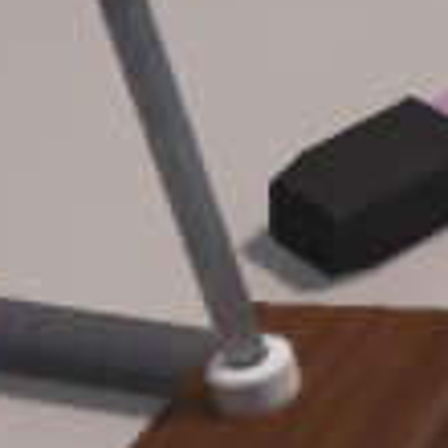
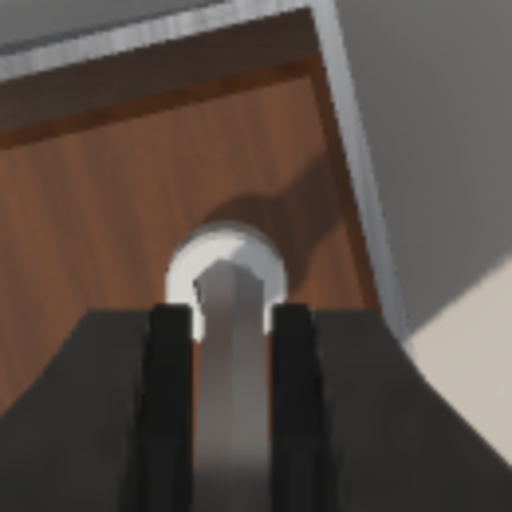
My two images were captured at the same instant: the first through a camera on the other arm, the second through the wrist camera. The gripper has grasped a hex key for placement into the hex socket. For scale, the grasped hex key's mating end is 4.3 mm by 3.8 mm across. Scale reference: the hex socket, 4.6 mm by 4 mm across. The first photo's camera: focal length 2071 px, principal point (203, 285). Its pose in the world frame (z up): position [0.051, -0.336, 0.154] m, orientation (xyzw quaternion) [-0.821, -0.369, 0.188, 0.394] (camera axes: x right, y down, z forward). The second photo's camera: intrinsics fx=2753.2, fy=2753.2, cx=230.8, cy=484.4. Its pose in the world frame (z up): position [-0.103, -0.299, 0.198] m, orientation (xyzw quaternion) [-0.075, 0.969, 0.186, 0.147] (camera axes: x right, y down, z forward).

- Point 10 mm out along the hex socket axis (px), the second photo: (225, 325)
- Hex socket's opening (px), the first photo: (247, 356)
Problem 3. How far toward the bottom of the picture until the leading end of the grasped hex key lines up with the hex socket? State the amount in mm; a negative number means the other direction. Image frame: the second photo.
0
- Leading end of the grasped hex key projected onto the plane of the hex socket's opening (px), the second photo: (234, 295)
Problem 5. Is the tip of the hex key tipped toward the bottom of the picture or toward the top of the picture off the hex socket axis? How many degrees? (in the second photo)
0°
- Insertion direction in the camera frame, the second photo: [0.00, -0.28, 0.96]
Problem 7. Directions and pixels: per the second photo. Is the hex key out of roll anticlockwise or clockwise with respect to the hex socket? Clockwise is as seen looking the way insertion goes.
Clockwise
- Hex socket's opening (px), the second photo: (226, 290)
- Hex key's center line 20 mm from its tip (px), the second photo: (233, 370)
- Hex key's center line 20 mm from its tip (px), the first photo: (177, 158)
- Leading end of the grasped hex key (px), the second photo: (234, 295)
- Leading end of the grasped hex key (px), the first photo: (244, 352)
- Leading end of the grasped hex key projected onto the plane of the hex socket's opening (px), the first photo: (245, 354)
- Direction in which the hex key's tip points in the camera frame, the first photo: [0.29, 0.84, 0.46]
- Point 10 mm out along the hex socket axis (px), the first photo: (214, 262)
